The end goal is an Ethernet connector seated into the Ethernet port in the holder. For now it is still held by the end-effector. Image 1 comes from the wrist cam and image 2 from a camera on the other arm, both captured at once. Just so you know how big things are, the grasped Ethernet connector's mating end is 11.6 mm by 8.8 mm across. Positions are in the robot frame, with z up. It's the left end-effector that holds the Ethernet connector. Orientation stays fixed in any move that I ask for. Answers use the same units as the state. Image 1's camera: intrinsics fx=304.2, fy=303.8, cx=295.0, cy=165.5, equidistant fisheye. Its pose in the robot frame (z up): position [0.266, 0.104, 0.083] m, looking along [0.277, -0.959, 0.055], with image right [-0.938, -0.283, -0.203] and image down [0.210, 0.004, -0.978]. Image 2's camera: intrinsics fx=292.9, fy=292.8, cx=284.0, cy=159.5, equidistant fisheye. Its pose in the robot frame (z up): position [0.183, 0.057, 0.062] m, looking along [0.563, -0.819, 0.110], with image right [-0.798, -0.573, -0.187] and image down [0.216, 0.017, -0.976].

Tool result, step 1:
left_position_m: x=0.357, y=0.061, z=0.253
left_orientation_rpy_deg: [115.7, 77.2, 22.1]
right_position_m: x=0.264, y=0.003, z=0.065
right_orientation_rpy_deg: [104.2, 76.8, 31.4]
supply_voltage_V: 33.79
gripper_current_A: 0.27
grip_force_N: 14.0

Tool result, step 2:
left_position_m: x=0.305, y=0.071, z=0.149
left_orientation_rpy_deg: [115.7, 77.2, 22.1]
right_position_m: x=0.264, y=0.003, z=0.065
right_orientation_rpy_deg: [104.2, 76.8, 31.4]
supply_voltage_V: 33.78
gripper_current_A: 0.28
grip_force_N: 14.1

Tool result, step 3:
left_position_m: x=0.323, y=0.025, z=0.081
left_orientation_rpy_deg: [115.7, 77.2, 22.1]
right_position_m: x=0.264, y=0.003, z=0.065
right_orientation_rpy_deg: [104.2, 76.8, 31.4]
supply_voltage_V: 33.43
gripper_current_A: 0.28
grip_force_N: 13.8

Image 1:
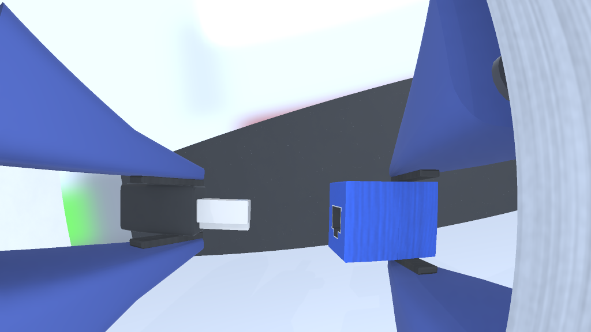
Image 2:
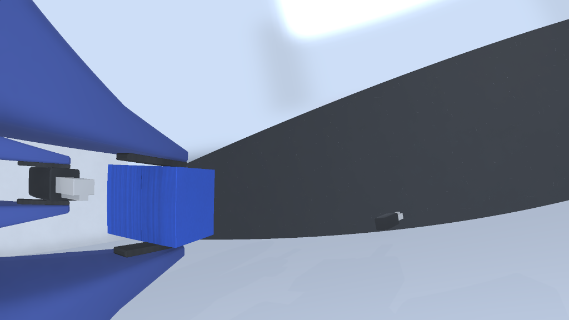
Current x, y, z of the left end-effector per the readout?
x=0.323, y=0.025, z=0.081
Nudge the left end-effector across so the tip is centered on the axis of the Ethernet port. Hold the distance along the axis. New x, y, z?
x=0.324, y=0.024, z=0.079
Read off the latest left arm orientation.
[115.7, 77.2, 22.1]
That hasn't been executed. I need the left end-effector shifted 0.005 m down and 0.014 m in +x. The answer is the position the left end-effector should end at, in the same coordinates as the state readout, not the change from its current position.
x=0.337, y=0.025, z=0.076
